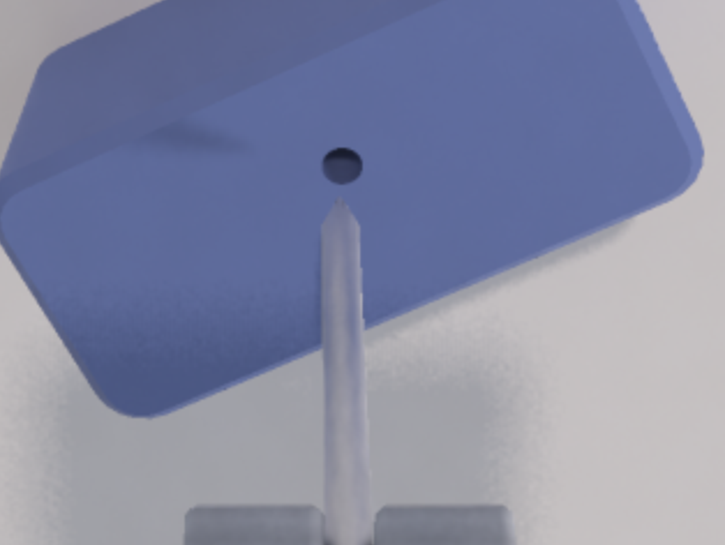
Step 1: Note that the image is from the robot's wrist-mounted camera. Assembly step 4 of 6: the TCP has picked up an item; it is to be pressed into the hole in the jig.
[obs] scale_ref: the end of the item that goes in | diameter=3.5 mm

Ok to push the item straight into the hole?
Yes. It's lined up and straight, so push it straight in.
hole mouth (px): (342, 166)
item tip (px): (339, 199)
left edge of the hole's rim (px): (321, 166)
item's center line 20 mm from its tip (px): (342, 322)
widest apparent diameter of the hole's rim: 41 px
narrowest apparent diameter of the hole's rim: 36 px
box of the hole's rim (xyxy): [321, 147, 362, 184]
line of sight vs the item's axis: 31°
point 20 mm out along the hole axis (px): (345, 280)
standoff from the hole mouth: 0.0063 m
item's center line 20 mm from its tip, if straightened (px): (342, 322)
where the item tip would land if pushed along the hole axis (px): (338, 166)
